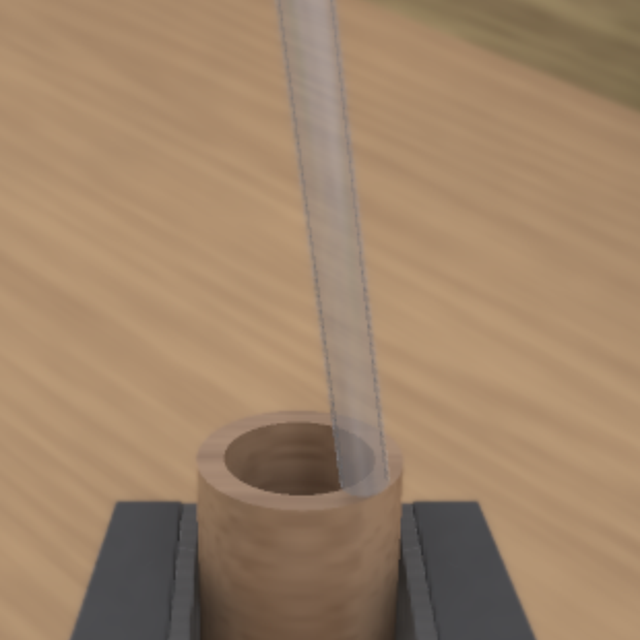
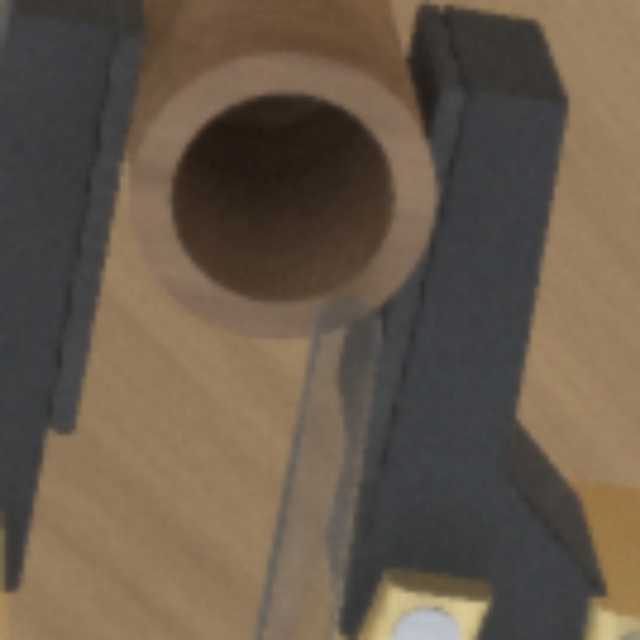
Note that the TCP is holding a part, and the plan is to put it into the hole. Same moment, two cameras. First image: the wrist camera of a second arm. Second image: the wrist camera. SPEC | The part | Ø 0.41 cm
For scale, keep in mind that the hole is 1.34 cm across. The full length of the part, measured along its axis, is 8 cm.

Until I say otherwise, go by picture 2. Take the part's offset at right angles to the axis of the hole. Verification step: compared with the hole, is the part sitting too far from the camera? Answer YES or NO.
YES

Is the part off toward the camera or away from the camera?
away from the camera

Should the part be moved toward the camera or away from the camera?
toward the camera

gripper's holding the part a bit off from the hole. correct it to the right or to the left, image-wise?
to the left

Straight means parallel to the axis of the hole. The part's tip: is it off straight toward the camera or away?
Toward, by 2°.

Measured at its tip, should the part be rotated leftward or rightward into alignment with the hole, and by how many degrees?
Leftward, 9°
